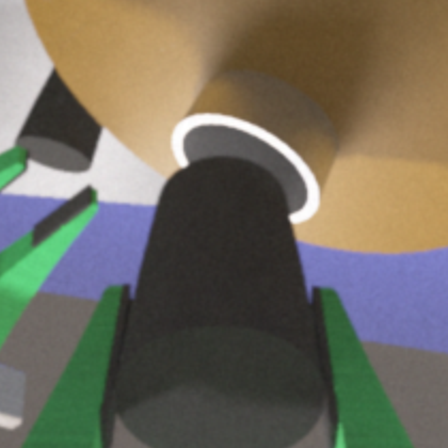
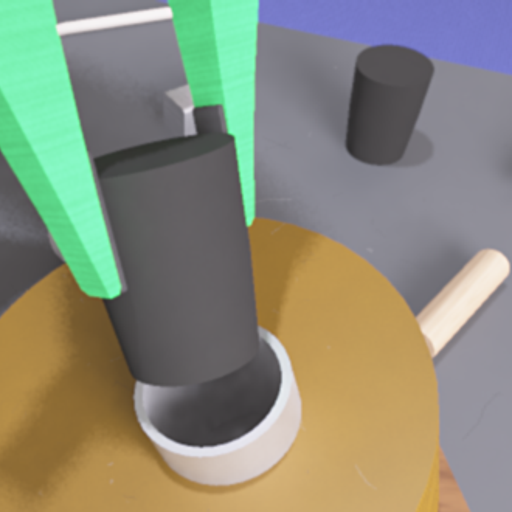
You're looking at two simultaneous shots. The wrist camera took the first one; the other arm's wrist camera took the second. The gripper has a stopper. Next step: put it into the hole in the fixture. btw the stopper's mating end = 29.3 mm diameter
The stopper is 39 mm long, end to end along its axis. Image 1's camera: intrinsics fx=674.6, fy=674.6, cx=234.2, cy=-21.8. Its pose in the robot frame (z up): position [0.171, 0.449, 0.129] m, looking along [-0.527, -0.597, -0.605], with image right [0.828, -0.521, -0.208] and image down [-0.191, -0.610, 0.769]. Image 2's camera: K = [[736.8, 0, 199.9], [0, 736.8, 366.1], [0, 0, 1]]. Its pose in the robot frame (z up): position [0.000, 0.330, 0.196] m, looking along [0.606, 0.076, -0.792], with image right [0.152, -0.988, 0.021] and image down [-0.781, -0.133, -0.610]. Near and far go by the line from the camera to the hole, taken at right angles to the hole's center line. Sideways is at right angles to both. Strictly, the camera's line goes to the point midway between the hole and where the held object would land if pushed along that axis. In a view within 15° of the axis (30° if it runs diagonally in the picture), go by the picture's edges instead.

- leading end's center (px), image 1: (222, 208)
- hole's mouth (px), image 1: (243, 171)
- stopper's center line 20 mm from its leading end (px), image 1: (221, 292)
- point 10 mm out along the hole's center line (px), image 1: (222, 211)
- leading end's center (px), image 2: (194, 354)
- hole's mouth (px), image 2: (211, 383)
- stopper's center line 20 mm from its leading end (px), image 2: (171, 257)
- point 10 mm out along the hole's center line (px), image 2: (198, 356)
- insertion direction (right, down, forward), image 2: [0.26, 0.55, 0.80]
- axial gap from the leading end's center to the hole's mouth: 10.0 mm
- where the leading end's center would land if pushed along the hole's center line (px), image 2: (206, 381)
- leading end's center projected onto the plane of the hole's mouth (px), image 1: (243, 168)

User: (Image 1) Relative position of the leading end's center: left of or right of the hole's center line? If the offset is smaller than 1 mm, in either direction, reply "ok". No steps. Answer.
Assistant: ok

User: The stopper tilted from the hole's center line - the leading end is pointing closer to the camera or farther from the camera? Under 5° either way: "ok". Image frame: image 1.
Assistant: farther

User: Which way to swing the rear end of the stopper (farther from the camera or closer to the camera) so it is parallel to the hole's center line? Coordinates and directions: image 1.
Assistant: farther

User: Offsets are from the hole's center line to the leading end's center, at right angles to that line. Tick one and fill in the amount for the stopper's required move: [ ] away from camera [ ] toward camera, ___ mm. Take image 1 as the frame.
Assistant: Away from camera, 1.1 mm

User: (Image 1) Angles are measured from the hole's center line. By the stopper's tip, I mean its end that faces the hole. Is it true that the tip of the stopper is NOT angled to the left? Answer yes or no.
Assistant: no
